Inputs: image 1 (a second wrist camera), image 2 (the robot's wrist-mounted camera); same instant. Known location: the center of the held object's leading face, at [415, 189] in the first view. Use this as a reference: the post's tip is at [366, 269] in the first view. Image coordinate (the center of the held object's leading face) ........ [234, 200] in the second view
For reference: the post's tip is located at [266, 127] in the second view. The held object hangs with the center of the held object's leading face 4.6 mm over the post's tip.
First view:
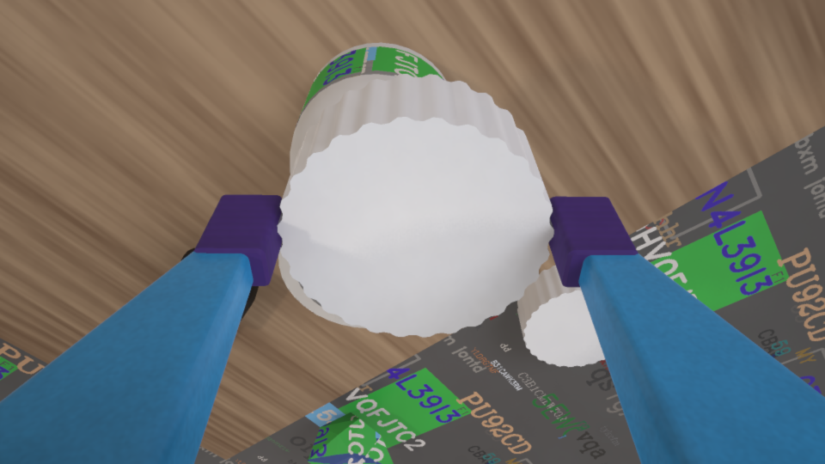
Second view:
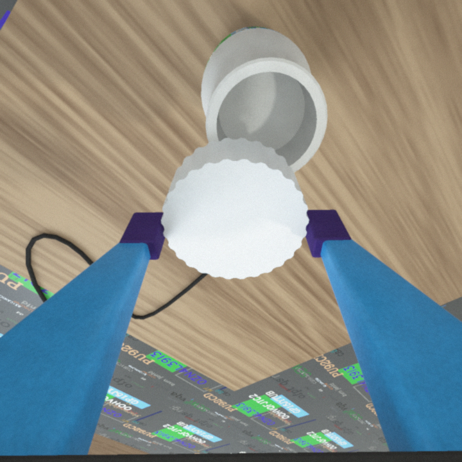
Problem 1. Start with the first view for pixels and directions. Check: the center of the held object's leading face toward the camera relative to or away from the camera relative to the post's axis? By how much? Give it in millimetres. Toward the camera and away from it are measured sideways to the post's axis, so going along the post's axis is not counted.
toward, 24.4 mm
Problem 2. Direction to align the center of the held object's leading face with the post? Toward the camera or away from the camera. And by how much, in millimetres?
away, 24.4 mm
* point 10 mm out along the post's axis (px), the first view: [363, 301]
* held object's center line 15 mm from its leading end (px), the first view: [415, 237]
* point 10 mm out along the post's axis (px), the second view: [269, 138]
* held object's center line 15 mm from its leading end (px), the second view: [235, 225]
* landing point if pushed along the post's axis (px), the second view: [234, 193]
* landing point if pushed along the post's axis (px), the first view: [414, 176]
